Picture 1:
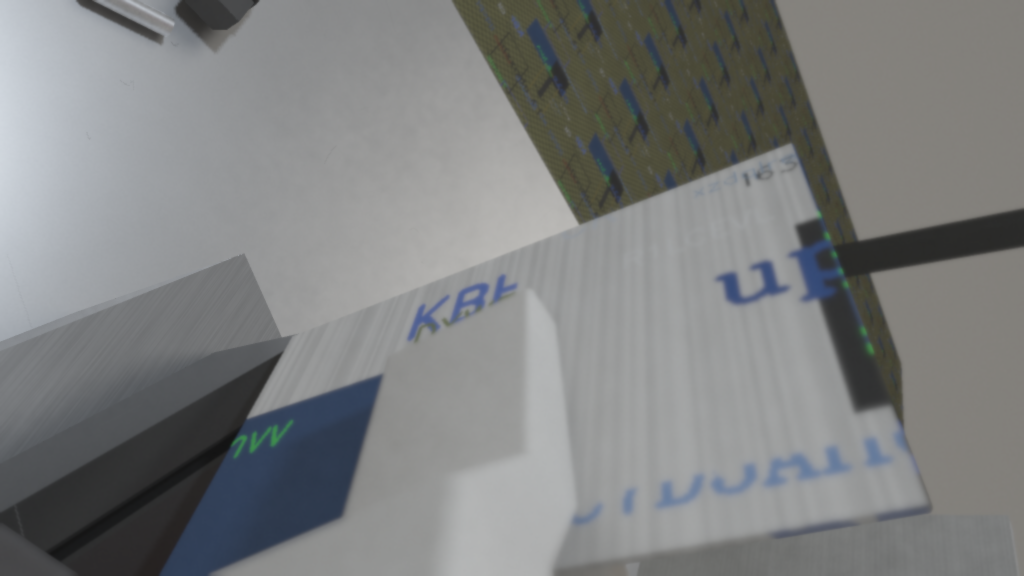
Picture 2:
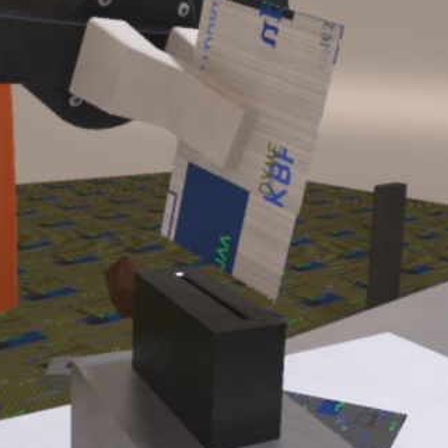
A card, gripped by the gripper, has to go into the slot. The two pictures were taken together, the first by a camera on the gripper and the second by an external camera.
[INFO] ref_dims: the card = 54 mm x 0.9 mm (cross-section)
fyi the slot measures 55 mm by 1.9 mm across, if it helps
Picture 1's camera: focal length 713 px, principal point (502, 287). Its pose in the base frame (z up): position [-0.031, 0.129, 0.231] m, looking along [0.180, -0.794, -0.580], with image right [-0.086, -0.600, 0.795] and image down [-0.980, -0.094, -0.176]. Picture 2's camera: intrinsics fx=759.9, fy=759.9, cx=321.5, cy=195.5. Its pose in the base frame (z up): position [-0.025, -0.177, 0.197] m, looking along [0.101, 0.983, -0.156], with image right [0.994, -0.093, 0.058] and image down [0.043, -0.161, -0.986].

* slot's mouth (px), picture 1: (185, 473)
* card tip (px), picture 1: (225, 461)
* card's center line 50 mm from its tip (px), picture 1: (521, 370)
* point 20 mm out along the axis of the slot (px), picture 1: (263, 469)
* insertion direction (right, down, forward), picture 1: [-0.80, 0.18, 0.58]
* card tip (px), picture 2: (215, 266)
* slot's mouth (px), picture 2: (210, 294)
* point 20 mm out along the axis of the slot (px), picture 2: (212, 235)
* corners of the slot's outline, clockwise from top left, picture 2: (177, 274), (182, 273), (249, 318), (243, 318)
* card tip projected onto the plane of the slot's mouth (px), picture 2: (214, 294)
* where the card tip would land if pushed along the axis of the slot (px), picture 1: (189, 463)

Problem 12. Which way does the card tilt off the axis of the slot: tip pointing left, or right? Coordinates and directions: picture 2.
left

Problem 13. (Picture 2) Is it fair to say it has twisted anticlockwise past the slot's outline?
Yes

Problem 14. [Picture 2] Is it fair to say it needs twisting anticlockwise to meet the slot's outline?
No

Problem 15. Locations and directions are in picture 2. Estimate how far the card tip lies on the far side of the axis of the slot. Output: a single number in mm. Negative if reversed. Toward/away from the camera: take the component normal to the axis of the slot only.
-0.7

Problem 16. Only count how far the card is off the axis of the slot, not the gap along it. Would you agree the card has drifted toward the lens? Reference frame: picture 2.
Yes

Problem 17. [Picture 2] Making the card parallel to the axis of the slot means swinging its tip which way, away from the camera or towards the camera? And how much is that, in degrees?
towards, 10 degrees

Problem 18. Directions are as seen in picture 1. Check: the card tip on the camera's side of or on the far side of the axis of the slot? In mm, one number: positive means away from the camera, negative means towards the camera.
0.5

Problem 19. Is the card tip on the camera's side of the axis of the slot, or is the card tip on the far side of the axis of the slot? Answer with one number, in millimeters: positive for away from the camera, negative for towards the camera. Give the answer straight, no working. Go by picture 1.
0.5
